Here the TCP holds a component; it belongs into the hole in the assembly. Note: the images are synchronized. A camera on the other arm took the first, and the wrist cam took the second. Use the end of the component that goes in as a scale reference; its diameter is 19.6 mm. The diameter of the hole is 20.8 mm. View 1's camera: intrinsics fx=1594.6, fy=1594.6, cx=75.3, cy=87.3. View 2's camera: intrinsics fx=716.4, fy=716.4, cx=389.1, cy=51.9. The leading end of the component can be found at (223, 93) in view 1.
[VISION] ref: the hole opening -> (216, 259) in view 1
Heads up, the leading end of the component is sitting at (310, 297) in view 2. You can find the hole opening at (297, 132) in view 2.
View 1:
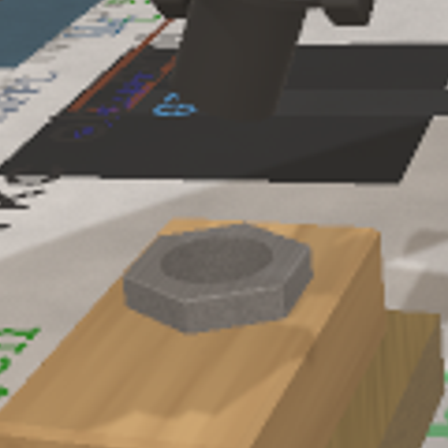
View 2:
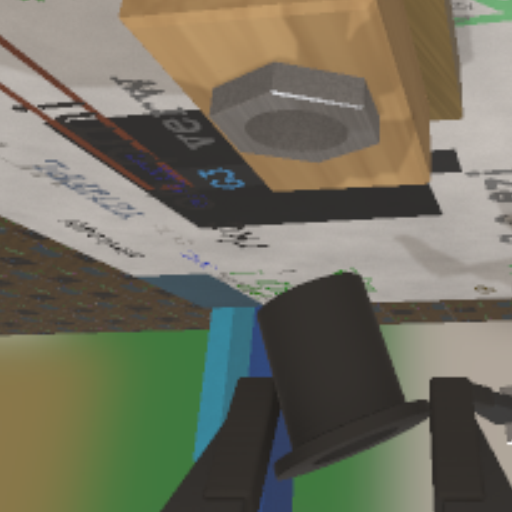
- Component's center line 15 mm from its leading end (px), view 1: (245, 17)
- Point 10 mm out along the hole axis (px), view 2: (293, 179)
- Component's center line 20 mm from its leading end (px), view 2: (346, 414)
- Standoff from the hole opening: 32.2 mm
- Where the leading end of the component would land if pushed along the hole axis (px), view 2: (320, 131)
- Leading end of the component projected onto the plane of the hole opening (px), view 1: (240, 261)
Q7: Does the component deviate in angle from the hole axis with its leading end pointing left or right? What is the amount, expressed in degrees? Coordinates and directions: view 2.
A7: Left, 21°
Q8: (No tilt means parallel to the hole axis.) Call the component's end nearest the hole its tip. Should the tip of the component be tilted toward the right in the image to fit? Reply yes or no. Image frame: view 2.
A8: yes
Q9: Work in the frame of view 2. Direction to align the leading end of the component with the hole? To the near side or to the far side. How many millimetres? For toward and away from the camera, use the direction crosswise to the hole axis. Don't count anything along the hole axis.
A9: Far side, 1.1 mm
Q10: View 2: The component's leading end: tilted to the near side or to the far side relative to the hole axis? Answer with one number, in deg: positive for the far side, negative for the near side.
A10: 6
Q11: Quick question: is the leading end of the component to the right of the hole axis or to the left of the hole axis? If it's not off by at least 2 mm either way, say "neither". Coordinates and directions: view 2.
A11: Right
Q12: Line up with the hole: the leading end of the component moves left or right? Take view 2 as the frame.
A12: Left
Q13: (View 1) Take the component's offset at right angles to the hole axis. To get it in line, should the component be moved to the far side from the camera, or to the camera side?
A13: To the far side from the camera, 2.0 mm.
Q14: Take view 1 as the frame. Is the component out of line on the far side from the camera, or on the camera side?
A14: On the camera side, 2.0 mm.
